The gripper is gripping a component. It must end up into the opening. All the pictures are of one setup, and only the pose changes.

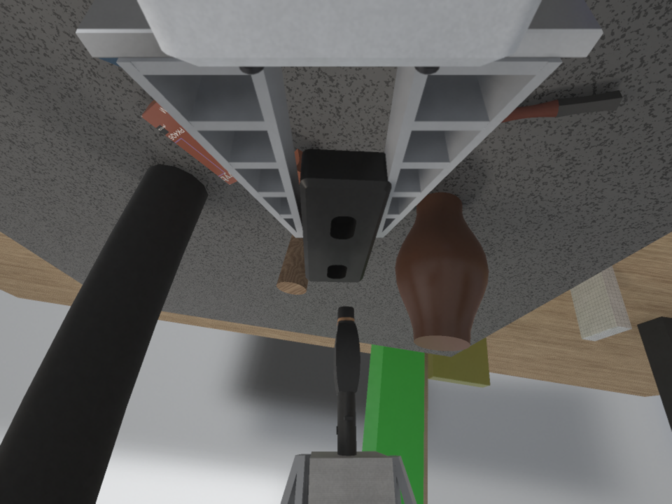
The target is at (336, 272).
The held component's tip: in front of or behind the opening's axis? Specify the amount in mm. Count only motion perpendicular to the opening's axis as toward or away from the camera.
3.9 mm behind
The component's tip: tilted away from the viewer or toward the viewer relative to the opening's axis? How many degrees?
0 degrees
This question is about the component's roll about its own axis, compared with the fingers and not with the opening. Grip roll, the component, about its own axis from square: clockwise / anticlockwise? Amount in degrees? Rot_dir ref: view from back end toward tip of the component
19 degrees clockwise
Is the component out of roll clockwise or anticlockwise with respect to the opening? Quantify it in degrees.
0 degrees
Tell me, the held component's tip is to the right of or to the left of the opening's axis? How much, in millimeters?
4.4 mm right

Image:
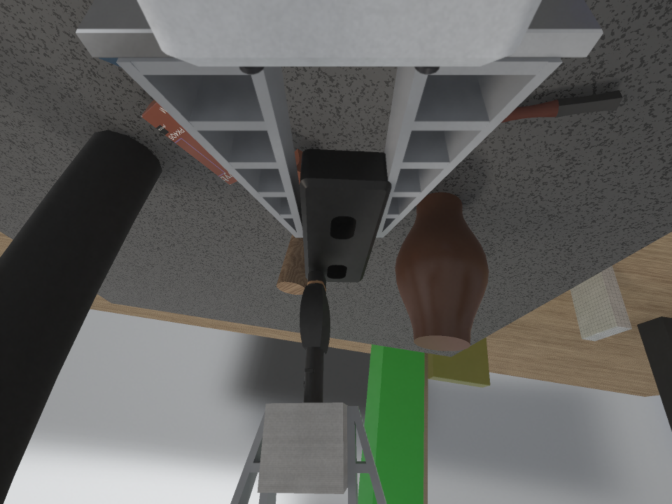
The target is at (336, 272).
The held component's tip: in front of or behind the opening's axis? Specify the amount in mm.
1.7 mm behind
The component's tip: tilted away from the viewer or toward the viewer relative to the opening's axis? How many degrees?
0 degrees
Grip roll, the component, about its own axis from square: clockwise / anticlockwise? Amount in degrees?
1 degree anticlockwise
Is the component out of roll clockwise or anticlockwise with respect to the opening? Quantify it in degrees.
10 degrees anticlockwise
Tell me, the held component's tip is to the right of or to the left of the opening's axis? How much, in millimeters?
10.3 mm left

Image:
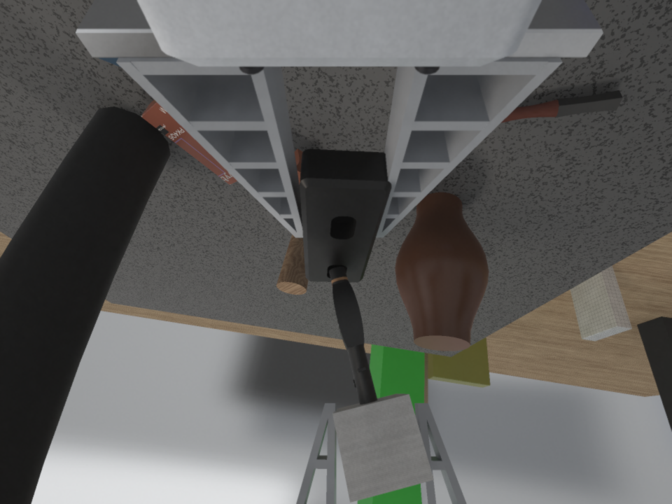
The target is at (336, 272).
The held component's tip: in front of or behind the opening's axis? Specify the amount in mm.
4.9 mm in front
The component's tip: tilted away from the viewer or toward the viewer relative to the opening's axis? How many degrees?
5 degrees toward
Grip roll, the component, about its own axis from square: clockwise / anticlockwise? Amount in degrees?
1 degree clockwise
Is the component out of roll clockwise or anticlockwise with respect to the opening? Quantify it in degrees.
7 degrees anticlockwise
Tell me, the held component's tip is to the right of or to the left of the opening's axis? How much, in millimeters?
0.2 mm right

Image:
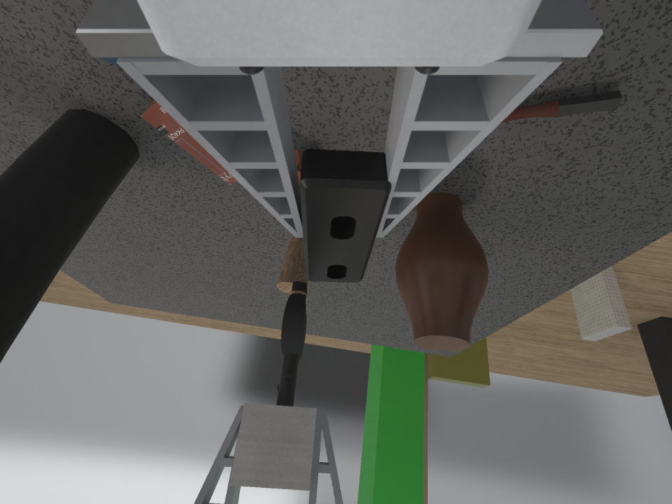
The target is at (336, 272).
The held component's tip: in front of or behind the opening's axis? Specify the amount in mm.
15.9 mm behind
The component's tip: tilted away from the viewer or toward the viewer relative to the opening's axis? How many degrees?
0 degrees
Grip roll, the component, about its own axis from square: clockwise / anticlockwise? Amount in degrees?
0 degrees
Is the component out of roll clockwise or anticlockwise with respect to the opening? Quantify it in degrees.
0 degrees
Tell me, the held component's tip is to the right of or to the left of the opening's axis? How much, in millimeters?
20.0 mm left

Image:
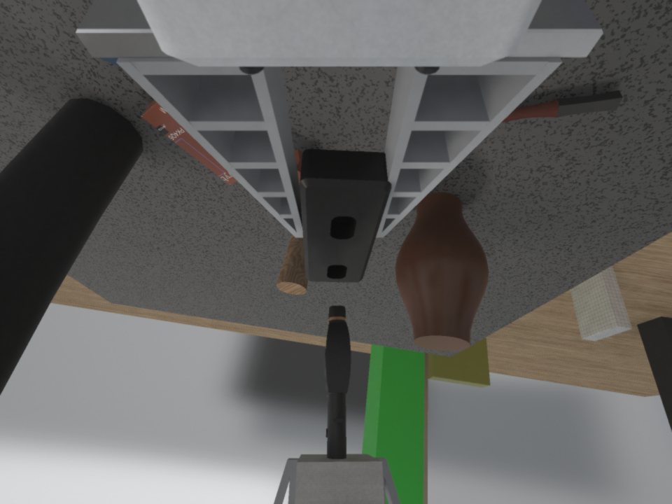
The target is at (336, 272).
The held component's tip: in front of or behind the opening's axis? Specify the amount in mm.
0.0 mm
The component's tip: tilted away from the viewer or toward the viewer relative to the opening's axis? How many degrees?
0 degrees
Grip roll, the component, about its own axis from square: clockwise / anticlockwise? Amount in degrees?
0 degrees
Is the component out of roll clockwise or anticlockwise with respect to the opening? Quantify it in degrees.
0 degrees
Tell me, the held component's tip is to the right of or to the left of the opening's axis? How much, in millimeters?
0.0 mm

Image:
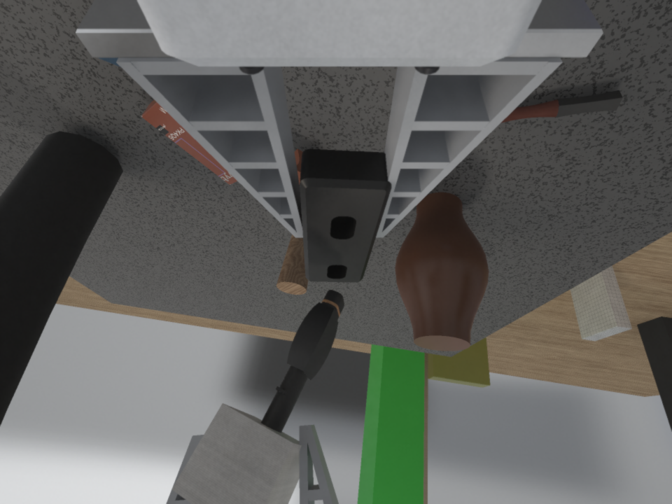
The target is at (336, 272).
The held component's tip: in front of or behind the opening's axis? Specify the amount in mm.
5.1 mm in front
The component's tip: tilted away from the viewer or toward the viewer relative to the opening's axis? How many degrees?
2 degrees away
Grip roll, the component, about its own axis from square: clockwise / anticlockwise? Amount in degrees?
2 degrees clockwise
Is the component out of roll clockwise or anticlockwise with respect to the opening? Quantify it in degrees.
10 degrees anticlockwise
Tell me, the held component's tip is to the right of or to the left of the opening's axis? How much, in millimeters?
0.0 mm

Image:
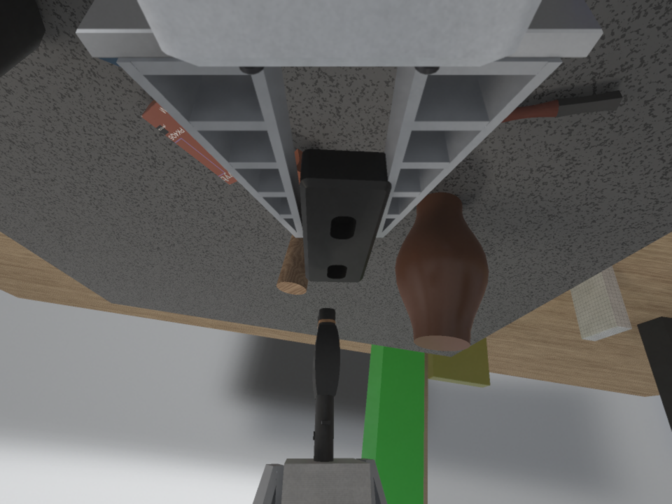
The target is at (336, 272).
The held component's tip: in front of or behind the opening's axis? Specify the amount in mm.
1.4 mm behind
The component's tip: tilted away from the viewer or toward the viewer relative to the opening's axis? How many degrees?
2 degrees away
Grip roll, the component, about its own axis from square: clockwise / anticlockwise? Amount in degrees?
24 degrees anticlockwise
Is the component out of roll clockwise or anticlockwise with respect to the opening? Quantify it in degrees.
3 degrees clockwise
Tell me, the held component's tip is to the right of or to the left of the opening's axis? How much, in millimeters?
5.2 mm left

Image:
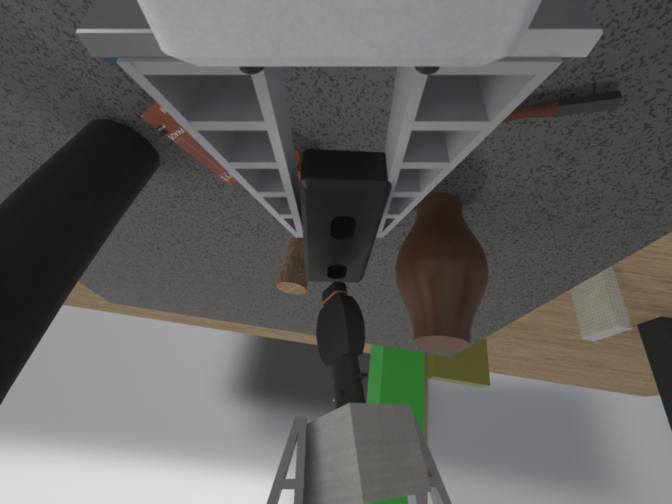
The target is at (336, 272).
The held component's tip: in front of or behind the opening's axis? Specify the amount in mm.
4.3 mm behind
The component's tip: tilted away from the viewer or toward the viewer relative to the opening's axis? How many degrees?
9 degrees away
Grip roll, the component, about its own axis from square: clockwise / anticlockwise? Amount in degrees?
31 degrees clockwise
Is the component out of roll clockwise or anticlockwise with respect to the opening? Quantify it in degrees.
31 degrees clockwise
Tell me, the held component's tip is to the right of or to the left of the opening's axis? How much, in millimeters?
1.6 mm left
